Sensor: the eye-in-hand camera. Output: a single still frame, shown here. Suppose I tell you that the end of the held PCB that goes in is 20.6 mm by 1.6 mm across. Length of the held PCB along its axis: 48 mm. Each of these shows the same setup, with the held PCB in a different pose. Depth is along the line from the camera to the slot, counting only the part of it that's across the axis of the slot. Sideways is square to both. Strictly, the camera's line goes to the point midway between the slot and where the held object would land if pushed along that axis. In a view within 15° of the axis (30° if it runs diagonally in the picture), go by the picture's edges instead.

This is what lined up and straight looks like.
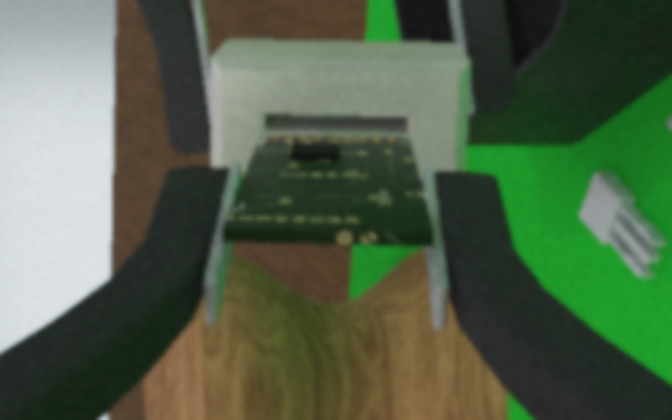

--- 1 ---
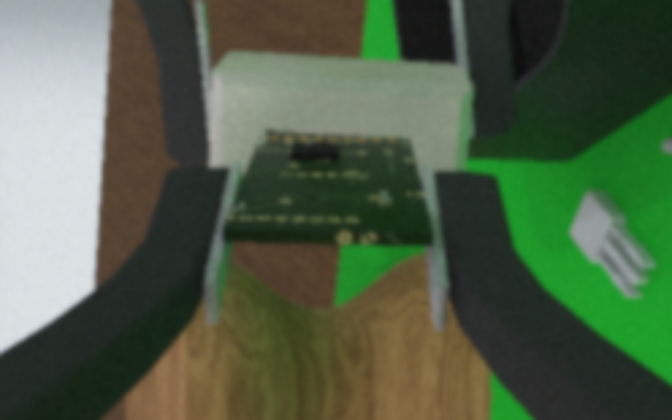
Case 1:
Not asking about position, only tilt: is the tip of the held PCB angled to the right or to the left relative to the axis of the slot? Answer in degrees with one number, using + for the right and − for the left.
0.0
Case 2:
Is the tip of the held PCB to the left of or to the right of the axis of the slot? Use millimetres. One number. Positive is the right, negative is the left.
0.0
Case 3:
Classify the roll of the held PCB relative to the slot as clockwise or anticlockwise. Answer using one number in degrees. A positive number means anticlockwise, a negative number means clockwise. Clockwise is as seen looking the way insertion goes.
2.5
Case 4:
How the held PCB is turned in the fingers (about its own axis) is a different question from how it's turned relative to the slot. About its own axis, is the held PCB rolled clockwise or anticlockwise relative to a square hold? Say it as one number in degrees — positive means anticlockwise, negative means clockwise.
0.0
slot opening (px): [336, 143]
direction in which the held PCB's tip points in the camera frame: [0.03, -0.24, 0.97]

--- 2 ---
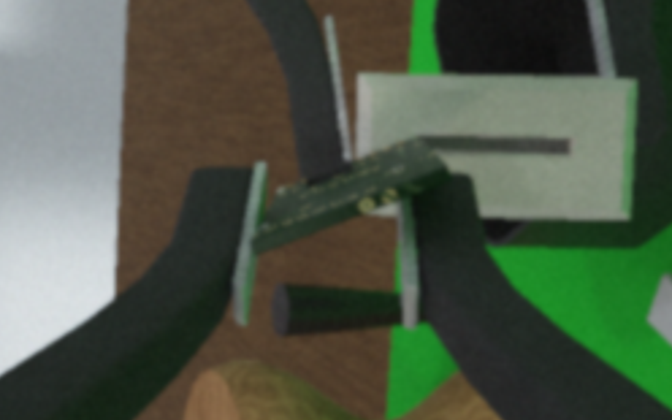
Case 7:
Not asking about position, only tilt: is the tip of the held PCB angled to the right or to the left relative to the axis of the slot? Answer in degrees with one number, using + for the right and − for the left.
0.0
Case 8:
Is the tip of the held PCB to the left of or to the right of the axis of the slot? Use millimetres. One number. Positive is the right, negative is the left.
-20.0
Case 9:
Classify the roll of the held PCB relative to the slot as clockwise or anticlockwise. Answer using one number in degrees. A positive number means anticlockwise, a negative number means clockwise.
22.4
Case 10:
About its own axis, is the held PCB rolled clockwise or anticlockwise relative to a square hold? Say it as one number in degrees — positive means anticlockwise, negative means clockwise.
22.4
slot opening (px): [494, 145]
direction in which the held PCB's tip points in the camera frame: [0.03, -0.11, 0.99]

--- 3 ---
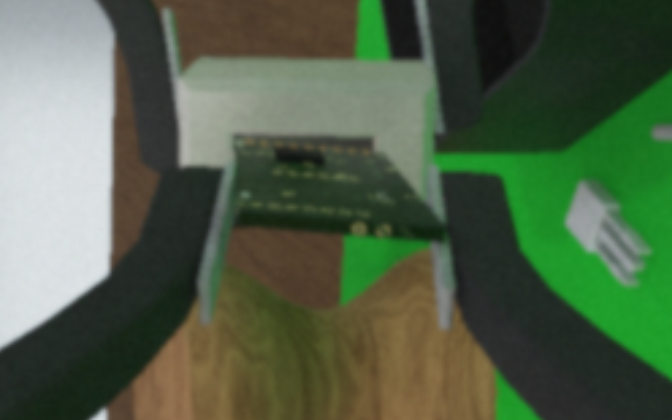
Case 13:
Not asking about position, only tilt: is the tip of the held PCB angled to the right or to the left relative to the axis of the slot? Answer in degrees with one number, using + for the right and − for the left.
-6.0
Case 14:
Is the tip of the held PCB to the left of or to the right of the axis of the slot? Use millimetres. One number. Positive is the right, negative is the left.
1.3
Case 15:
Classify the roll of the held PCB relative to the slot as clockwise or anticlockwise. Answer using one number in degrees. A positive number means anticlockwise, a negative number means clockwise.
-5.1
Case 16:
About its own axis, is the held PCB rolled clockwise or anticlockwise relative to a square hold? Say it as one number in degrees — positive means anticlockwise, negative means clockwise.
-4.9
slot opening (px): [303, 143]
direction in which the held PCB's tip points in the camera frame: [-0.07, -0.19, 0.98]

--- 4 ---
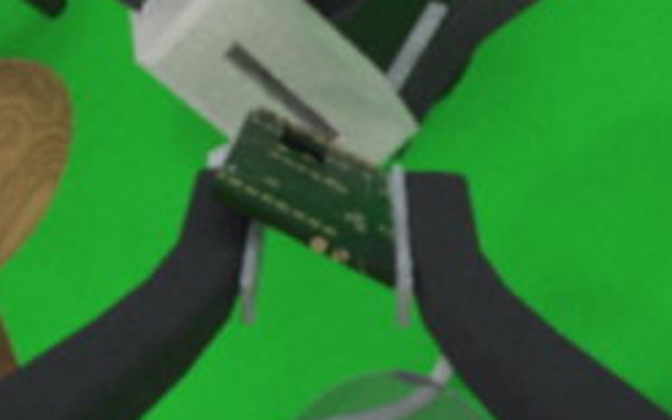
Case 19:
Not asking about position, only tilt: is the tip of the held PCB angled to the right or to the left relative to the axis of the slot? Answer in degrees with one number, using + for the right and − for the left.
6.3
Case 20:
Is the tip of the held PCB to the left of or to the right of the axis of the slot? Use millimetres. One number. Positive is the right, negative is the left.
1.7
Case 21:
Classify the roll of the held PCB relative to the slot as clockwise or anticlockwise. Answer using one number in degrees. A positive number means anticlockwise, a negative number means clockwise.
16.2
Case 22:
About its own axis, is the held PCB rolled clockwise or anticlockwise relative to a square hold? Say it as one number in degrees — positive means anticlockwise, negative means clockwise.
-26.9
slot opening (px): [285, 97]
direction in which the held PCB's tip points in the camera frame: [0.03, -0.24, 0.97]

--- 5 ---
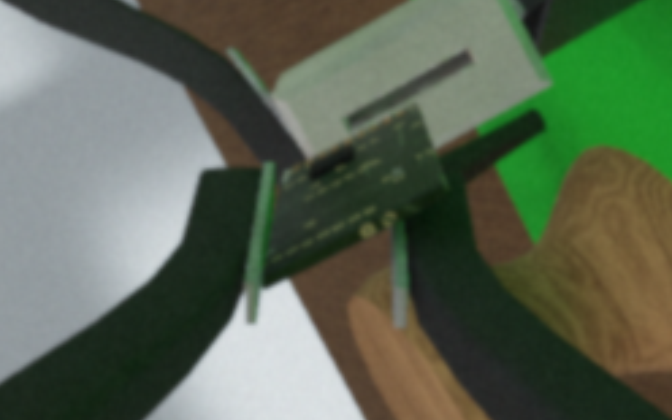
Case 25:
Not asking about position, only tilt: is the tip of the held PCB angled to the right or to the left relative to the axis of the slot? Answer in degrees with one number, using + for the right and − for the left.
0.0
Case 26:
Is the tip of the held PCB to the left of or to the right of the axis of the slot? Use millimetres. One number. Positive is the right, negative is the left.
-8.5
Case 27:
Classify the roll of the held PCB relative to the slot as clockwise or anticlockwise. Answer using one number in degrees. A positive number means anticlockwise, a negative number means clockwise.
-1.3
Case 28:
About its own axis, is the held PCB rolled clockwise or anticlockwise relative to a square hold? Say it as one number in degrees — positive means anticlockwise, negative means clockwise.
29.5
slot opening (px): [408, 90]
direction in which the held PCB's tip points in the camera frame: [0.03, -0.24, 0.97]
